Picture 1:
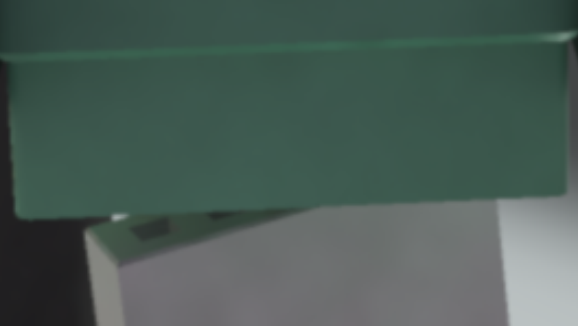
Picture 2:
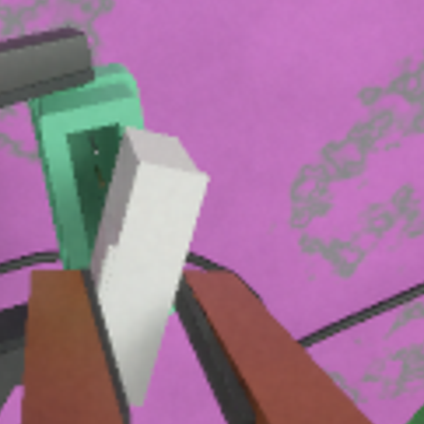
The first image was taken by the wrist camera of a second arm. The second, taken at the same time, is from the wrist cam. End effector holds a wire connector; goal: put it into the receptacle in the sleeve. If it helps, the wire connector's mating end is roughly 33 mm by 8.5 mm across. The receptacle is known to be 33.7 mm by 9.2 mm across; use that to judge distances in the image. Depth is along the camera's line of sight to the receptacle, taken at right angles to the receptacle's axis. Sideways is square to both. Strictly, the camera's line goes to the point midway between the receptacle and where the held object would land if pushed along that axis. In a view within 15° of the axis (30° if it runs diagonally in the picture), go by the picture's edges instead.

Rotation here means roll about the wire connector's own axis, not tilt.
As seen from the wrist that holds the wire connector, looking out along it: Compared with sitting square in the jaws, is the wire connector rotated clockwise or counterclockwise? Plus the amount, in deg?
11° clockwise
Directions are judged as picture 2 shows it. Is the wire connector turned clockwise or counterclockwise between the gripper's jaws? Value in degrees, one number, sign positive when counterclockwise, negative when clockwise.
-11
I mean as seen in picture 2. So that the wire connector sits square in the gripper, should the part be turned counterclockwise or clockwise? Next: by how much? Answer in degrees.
11° counterclockwise
